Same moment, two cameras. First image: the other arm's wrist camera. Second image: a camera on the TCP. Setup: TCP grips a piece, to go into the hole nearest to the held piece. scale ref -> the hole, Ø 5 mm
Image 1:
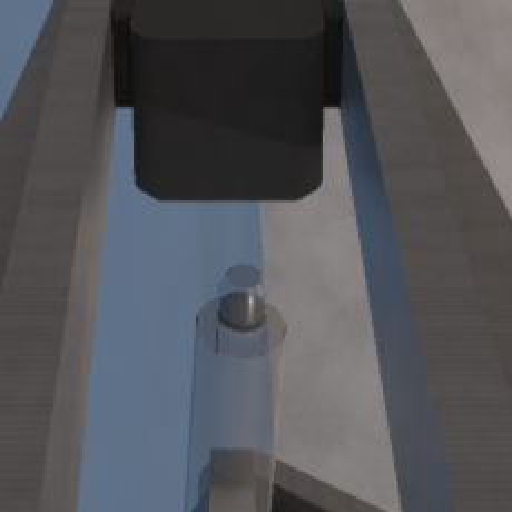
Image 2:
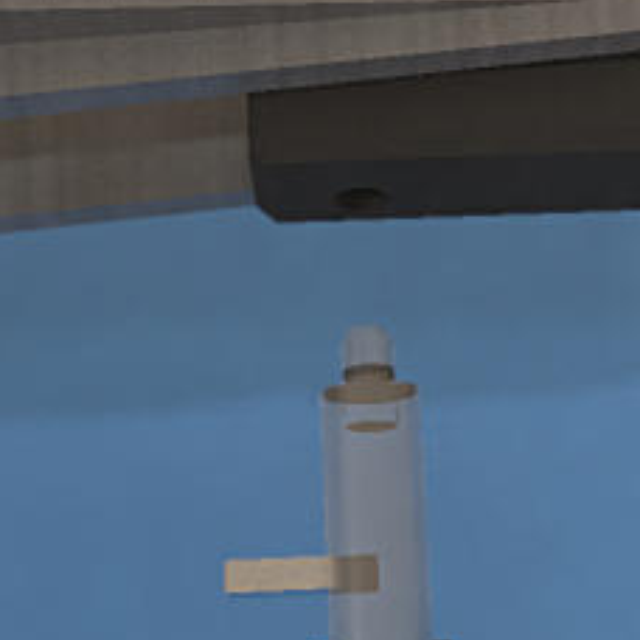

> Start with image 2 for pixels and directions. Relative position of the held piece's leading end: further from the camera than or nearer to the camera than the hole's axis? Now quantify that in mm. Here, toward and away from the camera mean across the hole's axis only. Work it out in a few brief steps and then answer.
Image 2: tip at [366, 330], hole at [361, 199]
Image 1: tip at [244, 275], hole at [207, 146]
Let g be the gap along the axis, d the offset away from image 2's camera, and s the offset to the right in image 2
s ≈ 0.1 mm
In image 2 it looks 11.2 mm out along the axis: 0.91 g + 0.41 d = 11.2
In image 1 it looks 3.3 mm across the axis (right is positive): -1.0 d + 0.01 s = 3.3
Solving: g = 13.8 mm, d = -3.3 mm
So: nearer, 3.3 mm

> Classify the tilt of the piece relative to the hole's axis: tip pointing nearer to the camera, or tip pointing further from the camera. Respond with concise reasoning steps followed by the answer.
If it were straight, the piece would be seen about 70° from end-on
It's seen about 74° from end-on
Its tail end leans 74 - 70 = 4° further from the camera, so its tip points nearer to the camera
So: nearer

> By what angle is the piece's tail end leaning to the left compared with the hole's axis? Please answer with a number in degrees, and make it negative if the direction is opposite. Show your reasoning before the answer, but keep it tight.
Tip at [366, 330]
20 mm back along its center line: [377, 559]
If it were straight, that would be at [374, 556]
The difference has a component of 3.0 px to the right
At about 11.91 px/mm, that's 3.0 / 11.91 = 0.3 mm
Its tail end leans asin(0.3 / 20) = 1° that way, so its tip points to the left
So: -1

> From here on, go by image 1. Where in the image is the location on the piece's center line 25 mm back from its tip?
[228, 490]

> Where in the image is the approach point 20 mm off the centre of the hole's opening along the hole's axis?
[209, 333]

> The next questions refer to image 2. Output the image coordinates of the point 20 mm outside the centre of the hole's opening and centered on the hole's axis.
[368, 411]

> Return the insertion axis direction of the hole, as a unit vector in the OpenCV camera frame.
[-0.03, -0.97, 0.24]

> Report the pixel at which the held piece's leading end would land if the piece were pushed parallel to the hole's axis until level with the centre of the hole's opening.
[361, 183]

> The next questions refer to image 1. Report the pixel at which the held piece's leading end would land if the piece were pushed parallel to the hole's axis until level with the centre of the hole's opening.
[244, 145]
